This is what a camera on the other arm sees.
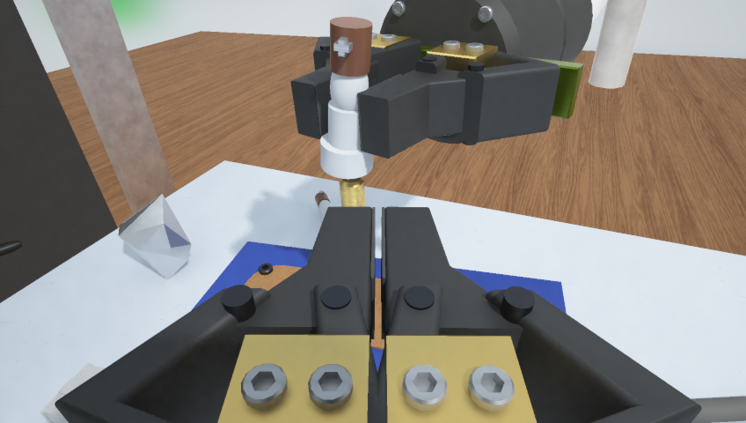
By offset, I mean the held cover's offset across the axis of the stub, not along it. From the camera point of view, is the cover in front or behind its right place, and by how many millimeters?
In front, 2 mm

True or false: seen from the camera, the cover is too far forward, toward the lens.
True

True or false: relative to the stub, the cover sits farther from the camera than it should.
False

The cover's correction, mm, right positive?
1 mm

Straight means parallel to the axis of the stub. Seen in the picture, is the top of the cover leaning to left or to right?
right

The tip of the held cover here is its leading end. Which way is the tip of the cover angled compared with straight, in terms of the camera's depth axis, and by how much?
Away from the camera, 5.3°

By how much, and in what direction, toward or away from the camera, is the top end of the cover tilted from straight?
5.3° toward the camera

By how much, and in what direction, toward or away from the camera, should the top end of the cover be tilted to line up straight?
5.3° away from the camera
